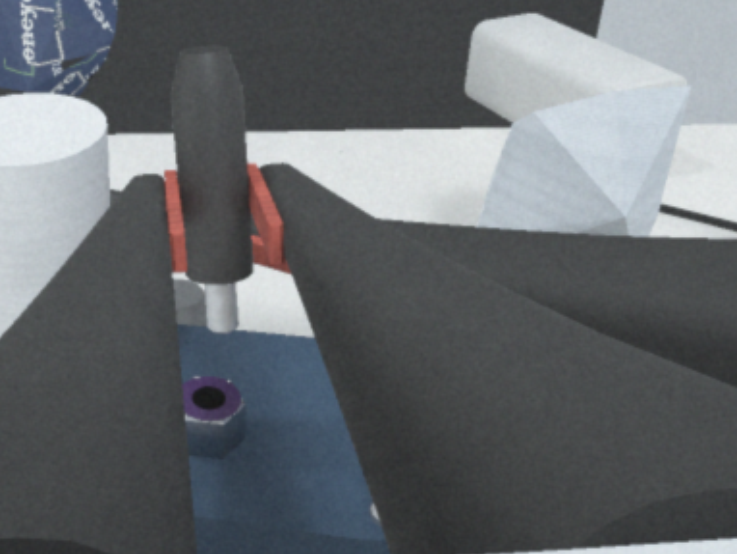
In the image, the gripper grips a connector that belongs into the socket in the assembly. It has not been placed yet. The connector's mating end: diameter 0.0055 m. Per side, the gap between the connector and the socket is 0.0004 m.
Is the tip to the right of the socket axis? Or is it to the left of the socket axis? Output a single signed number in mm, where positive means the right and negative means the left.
2.5
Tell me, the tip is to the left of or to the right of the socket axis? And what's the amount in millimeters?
2.5 mm right
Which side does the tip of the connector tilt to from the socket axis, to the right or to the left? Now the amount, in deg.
4.2 deg right
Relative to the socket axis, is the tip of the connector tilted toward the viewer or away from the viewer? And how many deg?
11.7 deg toward
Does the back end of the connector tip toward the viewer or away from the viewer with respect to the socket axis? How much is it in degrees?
11.7 deg away
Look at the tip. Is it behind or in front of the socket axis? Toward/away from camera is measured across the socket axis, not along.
Behind
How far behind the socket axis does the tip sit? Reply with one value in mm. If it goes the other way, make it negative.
3.1
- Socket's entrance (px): (208, 398)
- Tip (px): (223, 329)
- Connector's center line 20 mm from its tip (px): (215, 221)
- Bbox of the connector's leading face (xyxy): [212, 324, 234, 334]
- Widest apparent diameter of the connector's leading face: 22 px
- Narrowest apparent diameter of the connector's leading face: 10 px
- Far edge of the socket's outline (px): (208, 386)
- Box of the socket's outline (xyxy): [191, 386, 226, 410]
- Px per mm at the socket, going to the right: 5.6
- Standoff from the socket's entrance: 13.1 mm
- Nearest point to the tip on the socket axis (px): (208, 339)
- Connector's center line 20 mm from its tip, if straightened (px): (224, 232)
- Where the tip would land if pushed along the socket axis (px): (222, 386)
